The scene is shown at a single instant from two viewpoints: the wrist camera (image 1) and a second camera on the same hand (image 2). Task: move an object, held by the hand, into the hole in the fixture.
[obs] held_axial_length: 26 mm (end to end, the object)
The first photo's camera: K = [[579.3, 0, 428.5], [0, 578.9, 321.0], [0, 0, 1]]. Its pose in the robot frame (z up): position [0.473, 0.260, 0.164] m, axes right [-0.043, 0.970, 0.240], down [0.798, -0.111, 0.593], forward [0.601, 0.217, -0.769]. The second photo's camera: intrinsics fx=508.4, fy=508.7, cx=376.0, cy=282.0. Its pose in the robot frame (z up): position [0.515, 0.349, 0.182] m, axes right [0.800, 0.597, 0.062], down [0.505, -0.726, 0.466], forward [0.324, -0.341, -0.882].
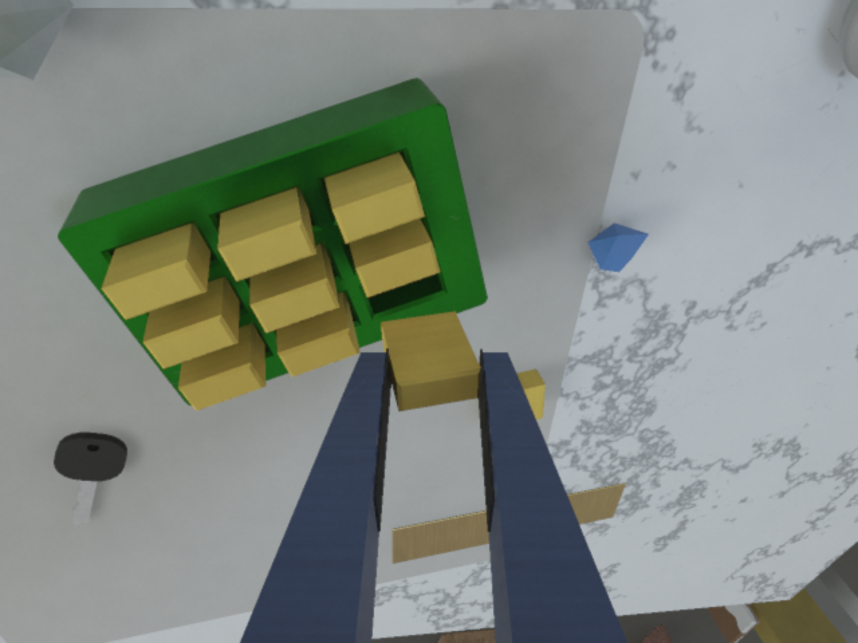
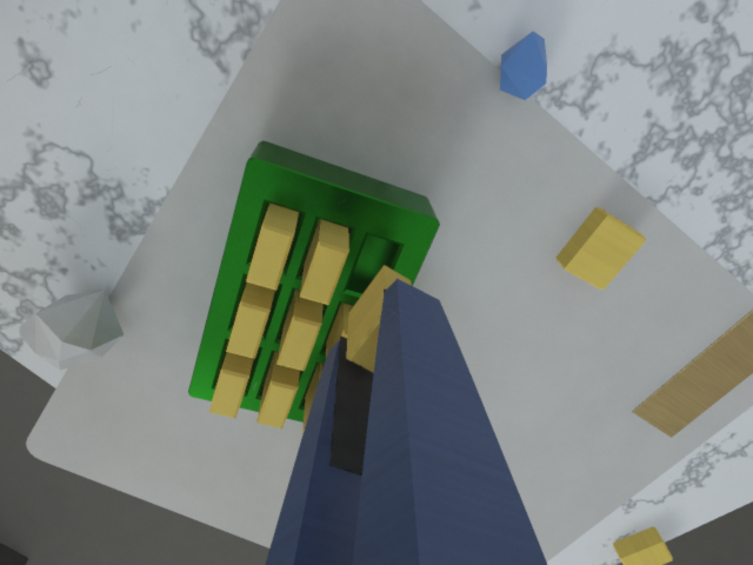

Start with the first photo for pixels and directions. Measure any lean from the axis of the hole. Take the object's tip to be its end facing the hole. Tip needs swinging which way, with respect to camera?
Toward the camera.
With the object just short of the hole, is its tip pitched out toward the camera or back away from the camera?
Back away from the camera
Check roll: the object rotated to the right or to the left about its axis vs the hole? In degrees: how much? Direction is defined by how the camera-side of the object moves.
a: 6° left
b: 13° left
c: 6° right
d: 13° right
d
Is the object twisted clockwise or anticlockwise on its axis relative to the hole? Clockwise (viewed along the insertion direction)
Clockwise
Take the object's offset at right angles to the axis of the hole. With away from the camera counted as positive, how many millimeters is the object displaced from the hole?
1 mm
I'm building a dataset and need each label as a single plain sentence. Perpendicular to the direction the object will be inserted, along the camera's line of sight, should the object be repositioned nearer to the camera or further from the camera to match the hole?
It should be repositioned nearer to the camera.
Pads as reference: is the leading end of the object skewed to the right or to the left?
Left
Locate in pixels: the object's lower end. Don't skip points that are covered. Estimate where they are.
[418, 329]
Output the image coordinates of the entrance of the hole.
[404, 290]
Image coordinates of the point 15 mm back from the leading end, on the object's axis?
[430, 363]
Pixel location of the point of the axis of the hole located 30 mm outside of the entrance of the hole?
[428, 353]
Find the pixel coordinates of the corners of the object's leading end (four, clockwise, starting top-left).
[384, 322], [451, 312], [451, 335], [385, 345]
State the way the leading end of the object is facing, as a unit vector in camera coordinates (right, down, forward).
[-0.21, -0.57, 0.79]
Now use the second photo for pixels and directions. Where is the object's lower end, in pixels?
[379, 295]
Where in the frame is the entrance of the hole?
[373, 268]
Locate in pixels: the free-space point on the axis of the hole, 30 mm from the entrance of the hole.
[378, 313]
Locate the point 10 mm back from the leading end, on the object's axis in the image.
[379, 312]
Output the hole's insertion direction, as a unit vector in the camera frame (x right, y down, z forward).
[-0.06, -0.47, 0.88]
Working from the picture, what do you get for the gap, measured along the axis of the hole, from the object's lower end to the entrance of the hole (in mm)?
18
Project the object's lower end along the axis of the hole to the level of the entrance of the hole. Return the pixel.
[375, 270]
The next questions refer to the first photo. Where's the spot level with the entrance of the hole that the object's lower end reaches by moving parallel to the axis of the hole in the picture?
[404, 292]
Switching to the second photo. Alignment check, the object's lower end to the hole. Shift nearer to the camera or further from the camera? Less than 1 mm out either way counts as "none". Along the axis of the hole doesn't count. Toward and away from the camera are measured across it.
none
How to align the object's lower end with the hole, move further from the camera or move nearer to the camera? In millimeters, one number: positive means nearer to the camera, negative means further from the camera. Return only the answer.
1
